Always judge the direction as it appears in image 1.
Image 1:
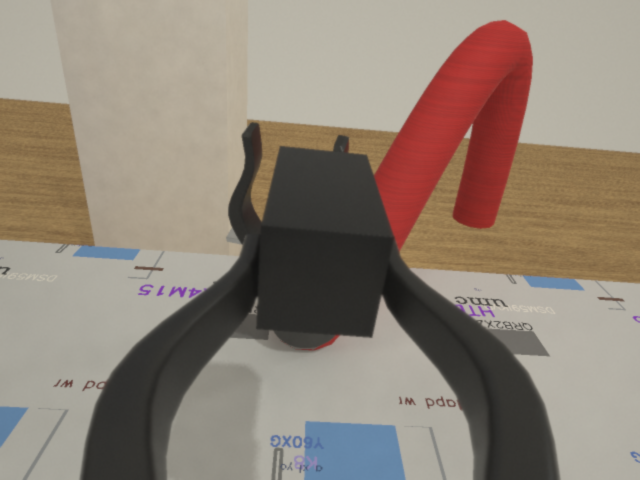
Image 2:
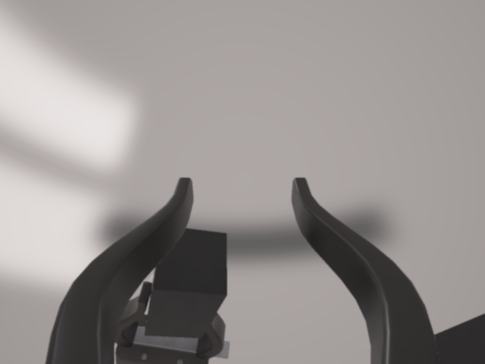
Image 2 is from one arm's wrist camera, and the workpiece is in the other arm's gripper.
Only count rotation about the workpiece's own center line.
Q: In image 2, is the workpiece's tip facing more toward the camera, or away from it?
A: Toward
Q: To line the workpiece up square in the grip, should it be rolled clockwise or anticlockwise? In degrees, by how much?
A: 6 degrees anticlockwise
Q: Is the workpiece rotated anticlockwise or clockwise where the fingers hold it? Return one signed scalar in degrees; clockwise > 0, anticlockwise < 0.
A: 6
